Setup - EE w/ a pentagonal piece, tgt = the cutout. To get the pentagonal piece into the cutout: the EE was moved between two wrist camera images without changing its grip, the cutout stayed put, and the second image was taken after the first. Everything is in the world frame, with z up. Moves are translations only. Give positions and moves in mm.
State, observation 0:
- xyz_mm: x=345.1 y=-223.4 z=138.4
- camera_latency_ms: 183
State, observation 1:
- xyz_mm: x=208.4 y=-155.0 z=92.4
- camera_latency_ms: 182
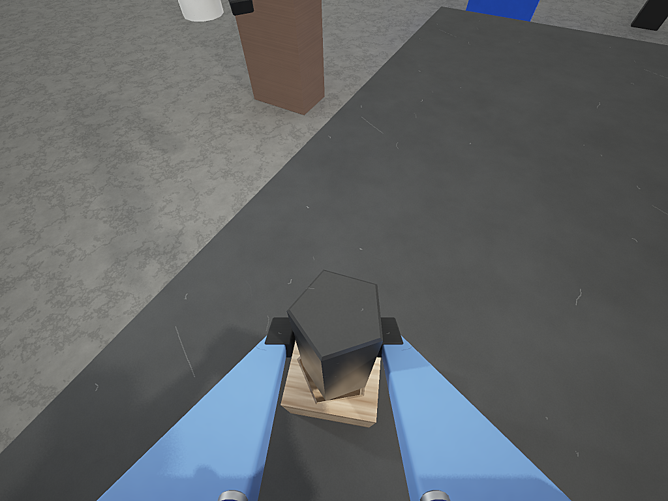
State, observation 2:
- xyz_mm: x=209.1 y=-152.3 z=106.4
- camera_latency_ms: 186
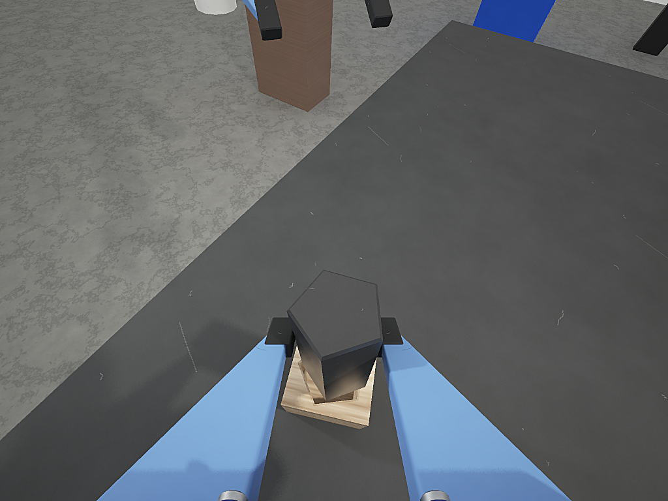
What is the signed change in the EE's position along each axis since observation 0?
x=-136.0 y=71.1 z=-32.0
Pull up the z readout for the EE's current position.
106.4 mm
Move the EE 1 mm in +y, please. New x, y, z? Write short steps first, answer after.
Now at x=209.1 y=-152.3 z=106.4
Move by x=0.0 y=1.0 z=0.0
x: 209.1 + 0.0 = 209.1
y: -152.3 + 1.0 = -151.3
z: 106.4 + 0.0 = 106.4
So: x=209.1 y=-151.3 z=106.4
